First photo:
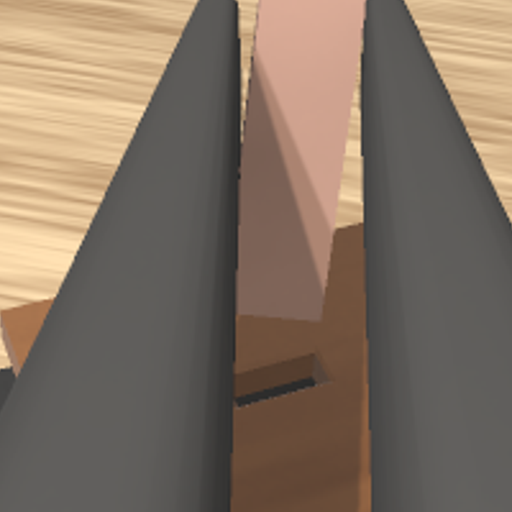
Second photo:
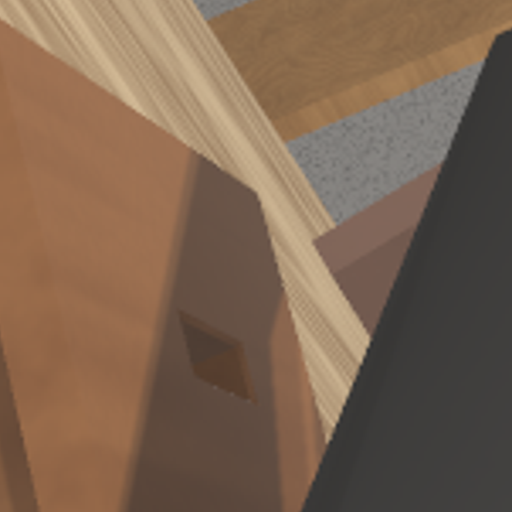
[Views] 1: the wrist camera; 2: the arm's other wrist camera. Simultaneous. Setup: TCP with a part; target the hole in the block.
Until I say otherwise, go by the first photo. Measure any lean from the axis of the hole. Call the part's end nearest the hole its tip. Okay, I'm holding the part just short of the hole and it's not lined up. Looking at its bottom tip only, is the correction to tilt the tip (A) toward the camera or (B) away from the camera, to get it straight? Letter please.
B
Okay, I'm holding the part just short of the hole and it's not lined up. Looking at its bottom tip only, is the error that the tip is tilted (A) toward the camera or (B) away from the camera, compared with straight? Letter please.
A
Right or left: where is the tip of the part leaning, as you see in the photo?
left
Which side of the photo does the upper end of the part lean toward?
The right.
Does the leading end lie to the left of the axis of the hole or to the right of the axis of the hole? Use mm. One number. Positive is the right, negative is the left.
-1
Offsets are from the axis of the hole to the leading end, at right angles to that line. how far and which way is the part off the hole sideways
1 mm left
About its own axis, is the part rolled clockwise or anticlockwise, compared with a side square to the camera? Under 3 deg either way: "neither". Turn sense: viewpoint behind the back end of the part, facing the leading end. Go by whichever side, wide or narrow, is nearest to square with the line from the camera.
anticlockwise
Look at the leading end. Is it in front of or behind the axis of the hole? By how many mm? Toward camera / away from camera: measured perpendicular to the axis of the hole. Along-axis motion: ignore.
0 mm
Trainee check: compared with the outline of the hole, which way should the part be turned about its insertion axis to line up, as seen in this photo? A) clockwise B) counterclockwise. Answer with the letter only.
B
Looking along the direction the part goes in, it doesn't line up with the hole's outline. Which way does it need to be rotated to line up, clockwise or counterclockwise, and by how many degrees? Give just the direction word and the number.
counterclockwise 22
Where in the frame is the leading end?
(271, 307)
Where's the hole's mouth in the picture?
(277, 376)
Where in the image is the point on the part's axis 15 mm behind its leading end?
(293, 141)
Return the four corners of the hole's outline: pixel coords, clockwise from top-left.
(223, 374), (314, 350), (330, 379), (238, 404)
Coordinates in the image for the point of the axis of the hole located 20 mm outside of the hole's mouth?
(289, 202)
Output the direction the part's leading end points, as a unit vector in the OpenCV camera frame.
[-0.12, 0.93, 0.34]
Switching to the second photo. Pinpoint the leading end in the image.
(347, 299)
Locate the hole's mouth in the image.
(219, 358)
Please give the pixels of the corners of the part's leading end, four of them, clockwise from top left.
(311, 240), (362, 322), (382, 356), (331, 275)
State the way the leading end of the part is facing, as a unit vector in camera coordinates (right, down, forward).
[-0.85, 0.51, -0.15]
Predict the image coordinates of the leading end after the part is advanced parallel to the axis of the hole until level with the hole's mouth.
(212, 355)
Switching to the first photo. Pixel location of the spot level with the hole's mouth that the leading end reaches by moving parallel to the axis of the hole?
(266, 379)
